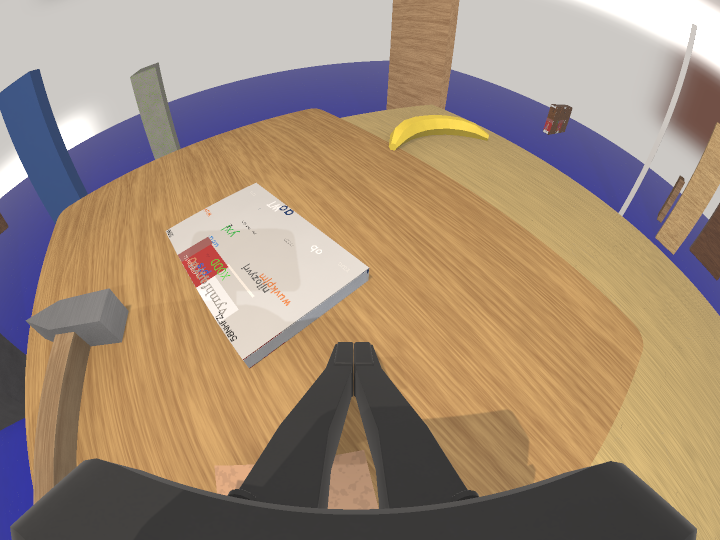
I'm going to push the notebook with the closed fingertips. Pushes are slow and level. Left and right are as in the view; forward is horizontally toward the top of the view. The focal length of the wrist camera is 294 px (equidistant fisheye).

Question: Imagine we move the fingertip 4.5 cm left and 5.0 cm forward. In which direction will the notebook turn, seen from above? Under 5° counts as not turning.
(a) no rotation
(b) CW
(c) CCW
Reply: a

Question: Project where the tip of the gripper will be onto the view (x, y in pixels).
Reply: [282, 279]
